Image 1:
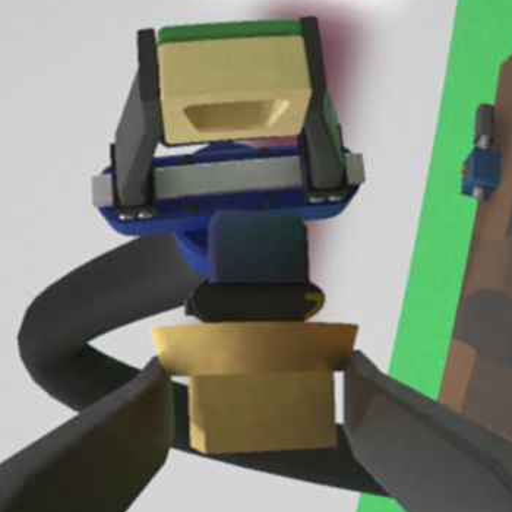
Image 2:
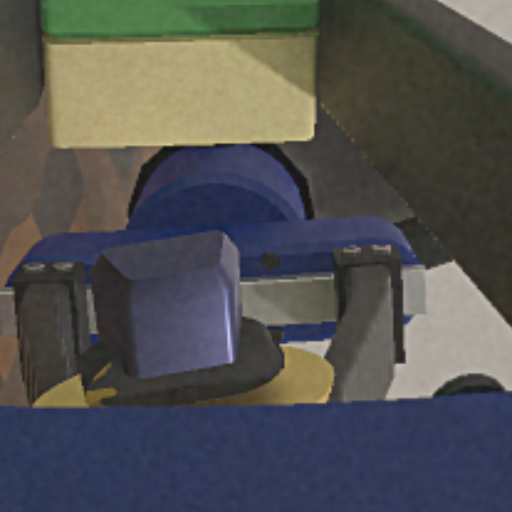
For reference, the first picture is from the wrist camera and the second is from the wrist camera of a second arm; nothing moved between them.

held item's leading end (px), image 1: (253, 216)
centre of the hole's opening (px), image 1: (235, 116)
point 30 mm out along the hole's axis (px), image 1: (246, 217)
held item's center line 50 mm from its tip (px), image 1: (259, 407)
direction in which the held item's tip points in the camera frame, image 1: [-0.03, -1.00, 0.04]
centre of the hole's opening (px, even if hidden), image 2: (178, 98)
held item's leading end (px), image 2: (168, 255)
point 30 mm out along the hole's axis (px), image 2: (179, 254)
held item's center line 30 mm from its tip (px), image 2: (182, 398)
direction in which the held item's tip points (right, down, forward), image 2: [-0.08, -0.96, -0.27]
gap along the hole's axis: 29 mm
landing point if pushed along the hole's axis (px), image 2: (165, 104)
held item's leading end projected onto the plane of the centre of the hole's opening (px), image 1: (242, 118)
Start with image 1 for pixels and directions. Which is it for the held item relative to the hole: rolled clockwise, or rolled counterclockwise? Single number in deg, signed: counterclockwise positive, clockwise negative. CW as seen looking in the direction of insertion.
-9
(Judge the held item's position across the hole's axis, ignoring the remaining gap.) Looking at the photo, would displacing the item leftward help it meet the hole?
Yes
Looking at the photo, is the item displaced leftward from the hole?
No
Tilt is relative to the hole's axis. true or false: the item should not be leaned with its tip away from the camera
false
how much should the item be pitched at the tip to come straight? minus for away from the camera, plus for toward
-6°
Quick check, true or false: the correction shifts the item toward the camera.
True
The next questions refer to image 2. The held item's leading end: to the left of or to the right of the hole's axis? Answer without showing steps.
left
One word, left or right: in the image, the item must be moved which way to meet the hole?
right
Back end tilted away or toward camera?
toward
